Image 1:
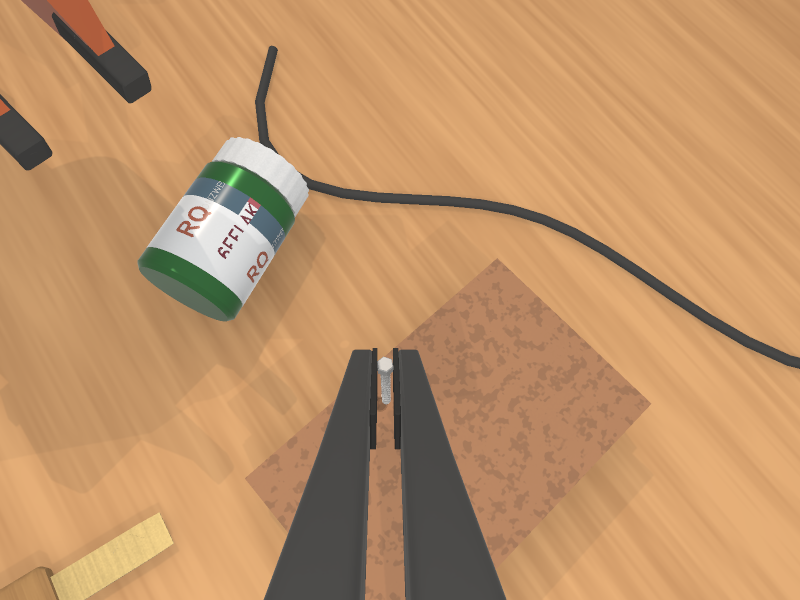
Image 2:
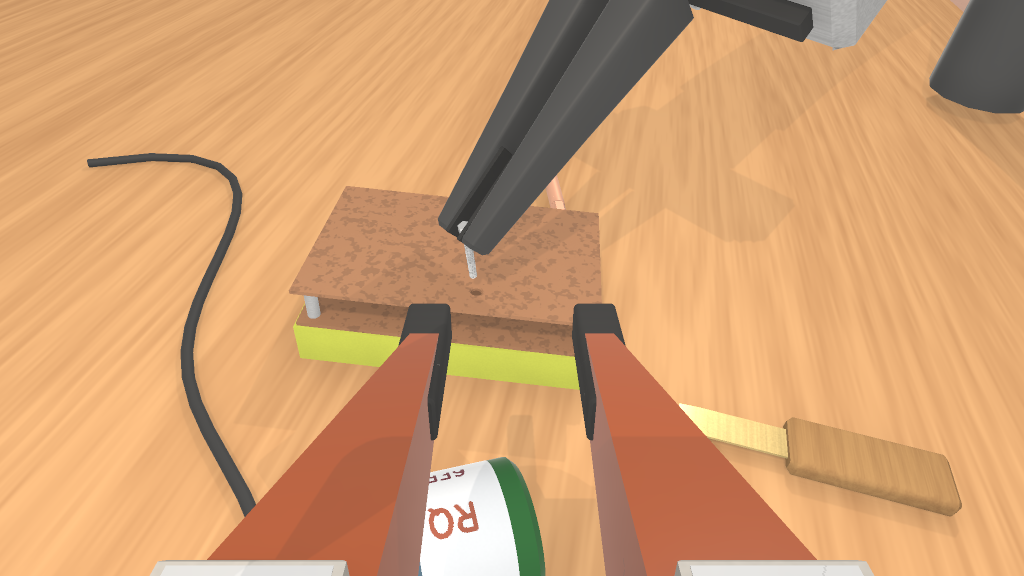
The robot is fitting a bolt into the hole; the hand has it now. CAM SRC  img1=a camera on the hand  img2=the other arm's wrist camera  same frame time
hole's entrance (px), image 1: (379, 404)
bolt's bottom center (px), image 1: (386, 400)
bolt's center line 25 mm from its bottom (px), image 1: (385, 367)
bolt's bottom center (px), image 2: (473, 275)
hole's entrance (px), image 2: (476, 290)
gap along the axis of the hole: 6 mm
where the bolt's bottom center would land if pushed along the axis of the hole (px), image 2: (472, 288)
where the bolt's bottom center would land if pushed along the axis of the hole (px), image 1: (386, 404)
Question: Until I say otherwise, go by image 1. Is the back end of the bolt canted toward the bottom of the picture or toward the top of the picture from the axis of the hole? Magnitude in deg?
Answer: up, 11.4°
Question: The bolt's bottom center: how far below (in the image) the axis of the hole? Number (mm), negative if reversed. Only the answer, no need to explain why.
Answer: 0
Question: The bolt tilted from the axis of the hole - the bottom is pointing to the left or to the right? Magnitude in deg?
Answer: right, 1.1°
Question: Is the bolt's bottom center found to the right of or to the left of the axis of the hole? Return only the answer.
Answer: right
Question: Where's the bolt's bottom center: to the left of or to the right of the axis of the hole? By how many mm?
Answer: right, 2 mm
